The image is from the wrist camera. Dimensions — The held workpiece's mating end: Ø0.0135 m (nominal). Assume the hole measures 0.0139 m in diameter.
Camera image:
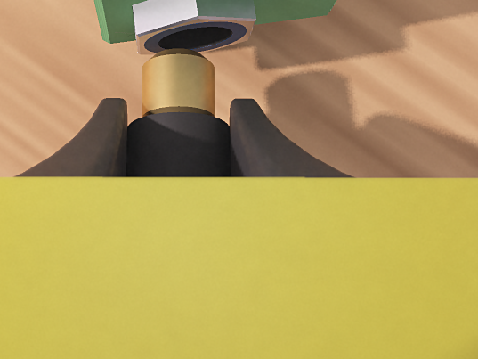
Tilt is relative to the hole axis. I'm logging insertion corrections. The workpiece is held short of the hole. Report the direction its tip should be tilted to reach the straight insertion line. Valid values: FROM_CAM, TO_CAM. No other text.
TO_CAM
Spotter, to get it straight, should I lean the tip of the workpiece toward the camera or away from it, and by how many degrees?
Toward the camera, 9°
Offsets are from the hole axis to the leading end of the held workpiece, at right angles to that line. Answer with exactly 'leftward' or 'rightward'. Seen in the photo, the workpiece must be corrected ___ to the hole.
rightward
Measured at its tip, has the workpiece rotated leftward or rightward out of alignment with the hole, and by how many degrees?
Rightward, 7°
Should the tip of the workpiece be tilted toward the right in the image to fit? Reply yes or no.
no
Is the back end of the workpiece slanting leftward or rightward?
It slants leftward.
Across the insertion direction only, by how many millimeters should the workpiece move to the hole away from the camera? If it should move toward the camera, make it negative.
-3.1 mm
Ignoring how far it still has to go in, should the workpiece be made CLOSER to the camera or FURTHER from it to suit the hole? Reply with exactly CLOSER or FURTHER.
CLOSER
